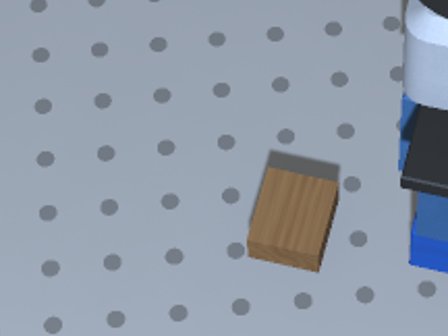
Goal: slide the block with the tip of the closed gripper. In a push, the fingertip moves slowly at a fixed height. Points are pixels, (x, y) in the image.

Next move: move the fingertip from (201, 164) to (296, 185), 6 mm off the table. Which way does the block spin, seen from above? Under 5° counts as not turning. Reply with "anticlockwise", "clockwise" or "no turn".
clockwise
